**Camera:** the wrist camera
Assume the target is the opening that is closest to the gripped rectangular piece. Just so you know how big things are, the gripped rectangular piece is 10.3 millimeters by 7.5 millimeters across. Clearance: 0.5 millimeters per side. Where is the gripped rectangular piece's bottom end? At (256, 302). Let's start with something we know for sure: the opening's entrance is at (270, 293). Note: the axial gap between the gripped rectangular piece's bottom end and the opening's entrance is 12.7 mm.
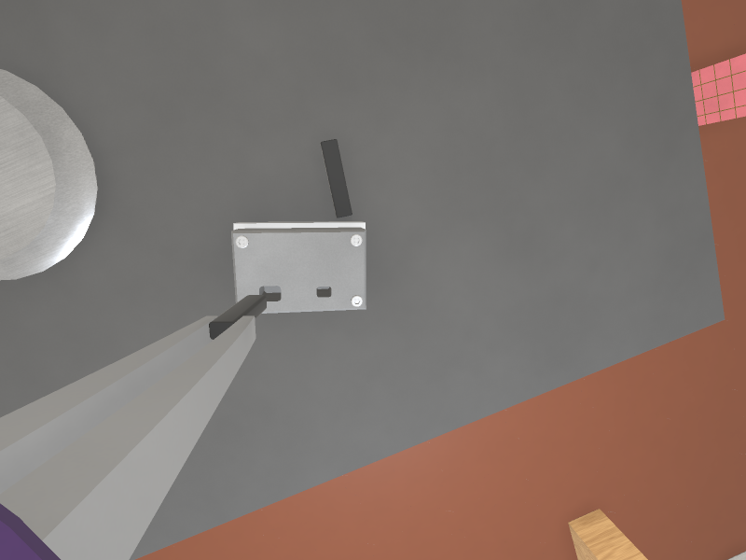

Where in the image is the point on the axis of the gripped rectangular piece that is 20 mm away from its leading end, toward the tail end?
(243, 313)

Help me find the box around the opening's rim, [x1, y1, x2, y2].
[258, 285, 281, 301]

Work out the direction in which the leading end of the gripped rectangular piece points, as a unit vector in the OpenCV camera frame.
[0.00, -0.19, 0.98]

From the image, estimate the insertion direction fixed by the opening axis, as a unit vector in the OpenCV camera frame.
[-0.15, -0.18, 0.97]

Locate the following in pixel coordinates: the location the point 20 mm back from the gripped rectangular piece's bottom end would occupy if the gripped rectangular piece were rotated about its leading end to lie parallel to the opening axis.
(250, 312)

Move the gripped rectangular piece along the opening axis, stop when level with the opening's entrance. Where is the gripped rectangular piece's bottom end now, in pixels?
(259, 296)

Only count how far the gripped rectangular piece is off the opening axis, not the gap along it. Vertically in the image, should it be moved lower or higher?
Higher

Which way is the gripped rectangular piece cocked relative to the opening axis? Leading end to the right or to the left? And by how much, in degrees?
9° right

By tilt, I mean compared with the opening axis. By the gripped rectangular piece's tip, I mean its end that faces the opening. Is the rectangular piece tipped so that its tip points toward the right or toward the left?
Its tip points toward the right.
